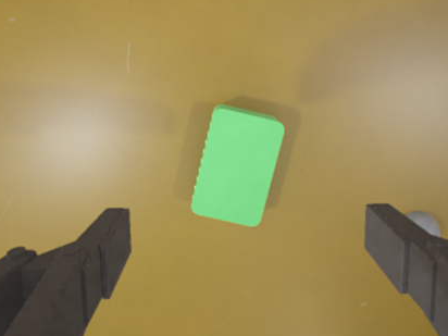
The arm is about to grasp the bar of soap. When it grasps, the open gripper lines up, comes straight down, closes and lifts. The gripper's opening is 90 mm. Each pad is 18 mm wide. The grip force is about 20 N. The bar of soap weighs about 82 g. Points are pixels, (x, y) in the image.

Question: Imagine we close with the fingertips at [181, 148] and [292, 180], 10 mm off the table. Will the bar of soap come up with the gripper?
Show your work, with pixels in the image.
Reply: Way in: clear.
The fingers overlap it by 14 mm from their tips.
Width at the pads: 53 mm
Once gripped, the pads press on it head-on.
Weight: about 82 g
Center of mass: [236, 163], 1 mm horizontally from the middle of where it's gripped
The pads can hold that.
Answer: Yes
